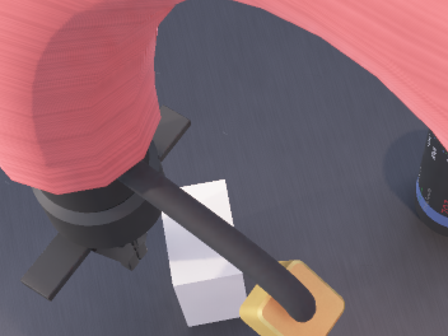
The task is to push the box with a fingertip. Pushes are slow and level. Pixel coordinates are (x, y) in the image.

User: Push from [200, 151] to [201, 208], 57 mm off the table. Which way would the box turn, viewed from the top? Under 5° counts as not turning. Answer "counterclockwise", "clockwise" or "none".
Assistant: none
